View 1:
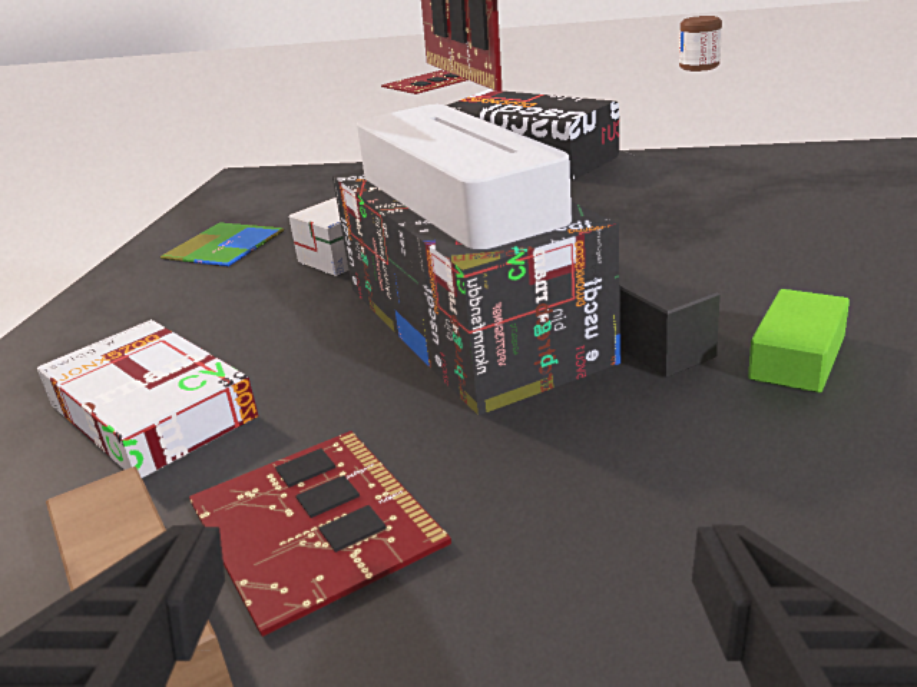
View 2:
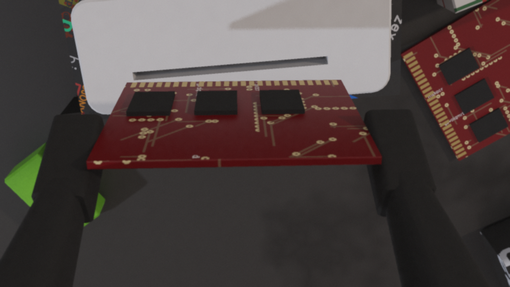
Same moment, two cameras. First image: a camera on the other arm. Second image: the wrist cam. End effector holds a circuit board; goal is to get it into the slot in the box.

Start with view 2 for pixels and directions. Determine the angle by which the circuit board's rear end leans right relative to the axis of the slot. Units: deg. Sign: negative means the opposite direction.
0
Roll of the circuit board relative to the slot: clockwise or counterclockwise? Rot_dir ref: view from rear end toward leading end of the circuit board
Clockwise
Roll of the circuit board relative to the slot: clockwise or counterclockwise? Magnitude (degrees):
4° clockwise
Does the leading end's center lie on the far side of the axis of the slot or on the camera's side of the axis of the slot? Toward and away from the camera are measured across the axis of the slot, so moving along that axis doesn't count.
Camera's side
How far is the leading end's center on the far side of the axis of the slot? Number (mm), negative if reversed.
-0.7
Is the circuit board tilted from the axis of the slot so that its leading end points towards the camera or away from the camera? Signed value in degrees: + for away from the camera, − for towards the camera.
-1
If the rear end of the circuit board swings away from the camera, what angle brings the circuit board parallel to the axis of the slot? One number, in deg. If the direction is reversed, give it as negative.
-1
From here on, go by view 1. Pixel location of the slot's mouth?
(470, 133)
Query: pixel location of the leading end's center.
(461, 76)
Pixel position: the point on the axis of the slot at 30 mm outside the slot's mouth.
(459, 25)
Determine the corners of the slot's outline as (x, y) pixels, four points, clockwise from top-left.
(428, 118), (435, 116), (518, 151), (511, 153)
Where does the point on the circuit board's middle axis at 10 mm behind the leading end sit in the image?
(458, 39)
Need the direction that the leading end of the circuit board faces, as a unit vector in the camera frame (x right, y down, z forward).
[0.08, 0.88, 0.47]
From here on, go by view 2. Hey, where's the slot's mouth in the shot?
(230, 68)
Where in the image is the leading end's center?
(234, 83)
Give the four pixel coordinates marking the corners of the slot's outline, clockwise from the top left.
(132, 72), (327, 56), (328, 64), (133, 80)
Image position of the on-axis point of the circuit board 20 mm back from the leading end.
(234, 113)
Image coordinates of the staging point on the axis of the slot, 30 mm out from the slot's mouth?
(229, 105)
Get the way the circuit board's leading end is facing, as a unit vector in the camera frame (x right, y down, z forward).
[-0.03, -0.41, 0.91]
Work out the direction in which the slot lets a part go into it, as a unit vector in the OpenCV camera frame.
[-0.03, -0.39, 0.92]
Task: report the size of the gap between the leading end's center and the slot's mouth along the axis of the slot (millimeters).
16.2
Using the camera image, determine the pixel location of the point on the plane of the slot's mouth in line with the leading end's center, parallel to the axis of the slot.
(234, 65)
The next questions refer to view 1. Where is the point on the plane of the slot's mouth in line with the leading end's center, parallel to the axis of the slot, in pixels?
(466, 133)
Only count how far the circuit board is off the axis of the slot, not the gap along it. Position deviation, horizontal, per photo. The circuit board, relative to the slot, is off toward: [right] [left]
Left
